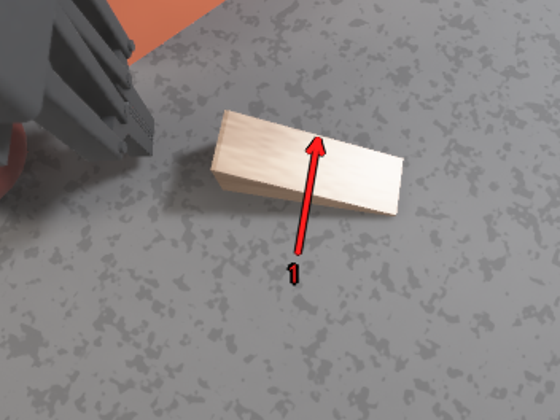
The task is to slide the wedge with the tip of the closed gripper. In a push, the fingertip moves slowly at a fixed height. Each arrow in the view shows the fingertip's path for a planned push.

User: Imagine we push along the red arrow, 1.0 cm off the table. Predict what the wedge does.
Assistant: It slides, and turns counterclockwise by about 55° (seen from above).
